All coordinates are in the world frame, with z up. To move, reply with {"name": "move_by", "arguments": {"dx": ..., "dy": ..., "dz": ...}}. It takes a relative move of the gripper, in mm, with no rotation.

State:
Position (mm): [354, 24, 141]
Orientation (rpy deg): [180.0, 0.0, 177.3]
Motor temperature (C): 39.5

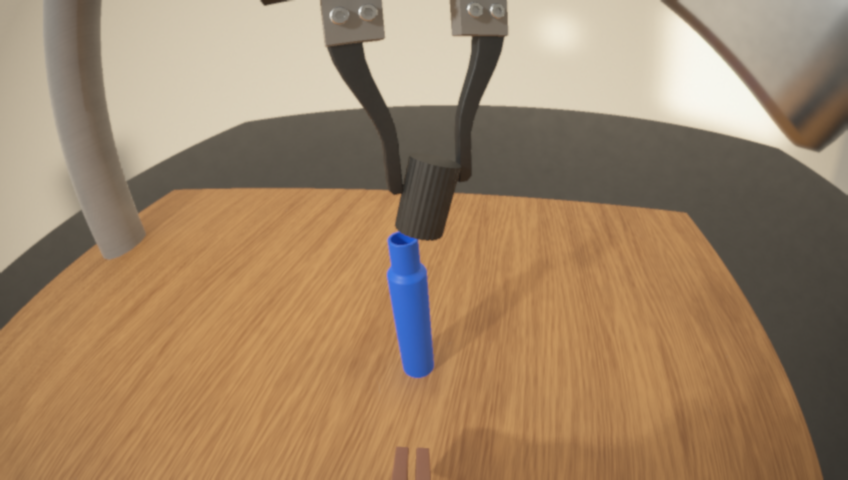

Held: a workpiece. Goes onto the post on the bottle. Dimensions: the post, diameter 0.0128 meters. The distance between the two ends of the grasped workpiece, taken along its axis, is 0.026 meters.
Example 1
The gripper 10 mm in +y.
{"name": "move_by", "arguments": {"dx": 0, "dy": 10, "dz": 0}}
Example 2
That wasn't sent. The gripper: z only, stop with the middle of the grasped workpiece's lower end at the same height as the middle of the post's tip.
{"name": "move_by", "arguments": {"dx": 0, "dy": 0, "dz": -11}}
